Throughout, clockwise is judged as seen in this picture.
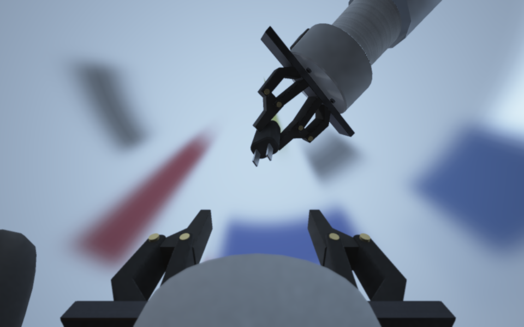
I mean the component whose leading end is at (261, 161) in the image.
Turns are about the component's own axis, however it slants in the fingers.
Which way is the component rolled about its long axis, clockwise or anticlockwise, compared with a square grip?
Clockwise

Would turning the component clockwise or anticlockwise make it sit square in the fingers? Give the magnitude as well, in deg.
14° anticlockwise
